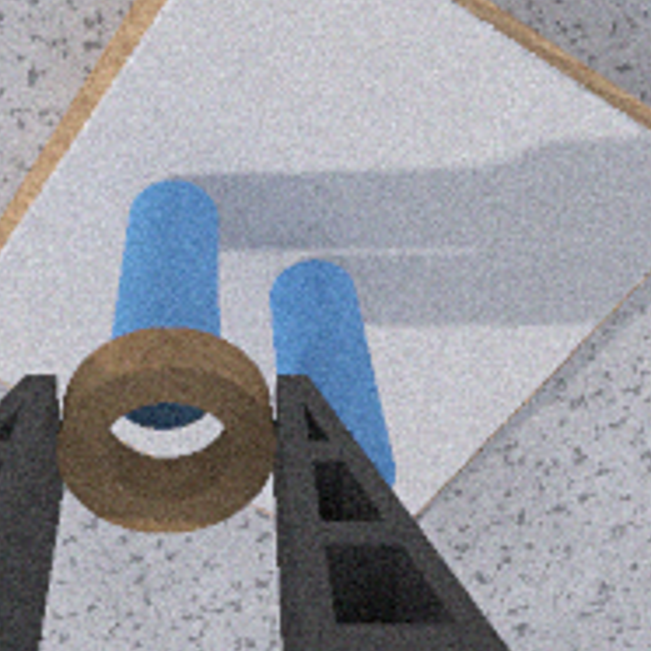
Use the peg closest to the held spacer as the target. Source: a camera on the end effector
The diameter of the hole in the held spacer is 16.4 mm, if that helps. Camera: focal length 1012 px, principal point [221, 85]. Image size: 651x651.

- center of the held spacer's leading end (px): [167, 410]
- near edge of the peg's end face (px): [164, 357]
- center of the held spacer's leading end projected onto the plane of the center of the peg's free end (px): [168, 399]
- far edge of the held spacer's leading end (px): [162, 488]
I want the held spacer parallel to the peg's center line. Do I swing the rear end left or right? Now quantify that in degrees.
2 deg left
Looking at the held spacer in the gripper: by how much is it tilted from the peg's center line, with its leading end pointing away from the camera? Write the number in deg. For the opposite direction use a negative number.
-1
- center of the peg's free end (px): [162, 393]
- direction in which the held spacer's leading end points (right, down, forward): [-0.04, -0.41, 0.91]
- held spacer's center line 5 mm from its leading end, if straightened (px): [165, 436]
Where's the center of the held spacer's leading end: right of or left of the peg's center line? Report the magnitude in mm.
0.8 mm right
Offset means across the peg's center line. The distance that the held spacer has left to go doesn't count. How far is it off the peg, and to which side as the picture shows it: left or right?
0.8 mm to the right
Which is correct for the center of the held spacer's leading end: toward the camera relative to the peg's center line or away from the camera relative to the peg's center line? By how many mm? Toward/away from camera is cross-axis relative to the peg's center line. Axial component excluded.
0.8 mm away
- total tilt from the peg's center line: 2 deg
